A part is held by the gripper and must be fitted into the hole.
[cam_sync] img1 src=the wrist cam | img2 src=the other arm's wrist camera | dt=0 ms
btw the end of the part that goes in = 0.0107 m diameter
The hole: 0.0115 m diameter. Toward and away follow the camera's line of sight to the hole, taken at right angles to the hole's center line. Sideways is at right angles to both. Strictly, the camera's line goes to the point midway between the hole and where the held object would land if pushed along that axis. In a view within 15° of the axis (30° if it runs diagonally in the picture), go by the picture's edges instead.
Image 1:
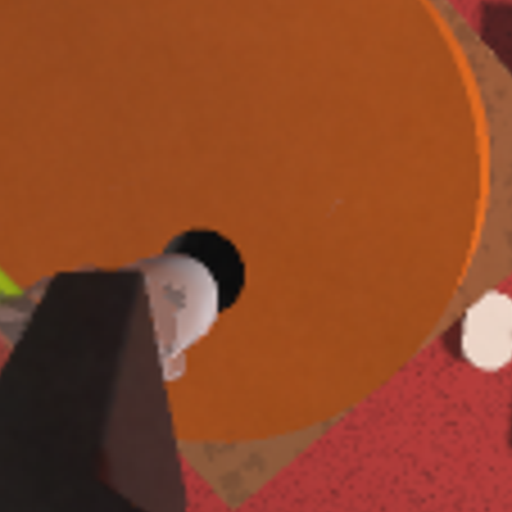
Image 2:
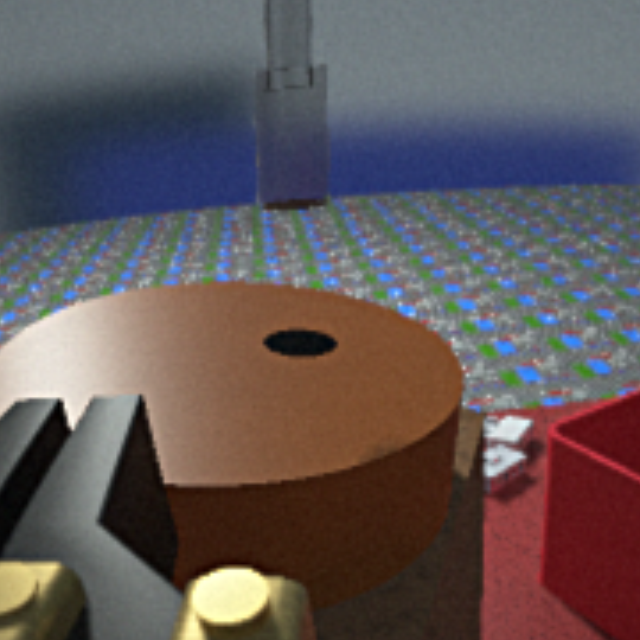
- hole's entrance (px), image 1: [201, 272]
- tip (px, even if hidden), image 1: [171, 299]
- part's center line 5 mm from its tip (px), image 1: [160, 305]
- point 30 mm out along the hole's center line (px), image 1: [116, 315]
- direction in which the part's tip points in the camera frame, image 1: [-0.02, -0.10, 1.00]
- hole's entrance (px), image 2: [300, 342]
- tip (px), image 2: [294, 204]
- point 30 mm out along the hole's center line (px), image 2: [309, 149]
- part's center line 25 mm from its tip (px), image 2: [289, 37]
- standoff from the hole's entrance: 21.2 mm
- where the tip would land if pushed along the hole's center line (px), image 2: [289, 336]
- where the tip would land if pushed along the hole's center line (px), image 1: [225, 271]

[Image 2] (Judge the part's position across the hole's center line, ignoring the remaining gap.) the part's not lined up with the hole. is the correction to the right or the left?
to the right

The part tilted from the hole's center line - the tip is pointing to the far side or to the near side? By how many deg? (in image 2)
near side, 3 degrees

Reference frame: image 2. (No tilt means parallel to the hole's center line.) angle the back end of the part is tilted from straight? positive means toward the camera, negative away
-3°

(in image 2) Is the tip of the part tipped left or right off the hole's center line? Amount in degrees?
right, 5 degrees

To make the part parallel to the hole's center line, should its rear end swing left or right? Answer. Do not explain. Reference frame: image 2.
right

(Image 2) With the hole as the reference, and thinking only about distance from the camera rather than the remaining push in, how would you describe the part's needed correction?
Closer to the camera

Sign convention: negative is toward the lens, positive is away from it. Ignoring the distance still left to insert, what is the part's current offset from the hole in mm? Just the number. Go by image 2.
2.6
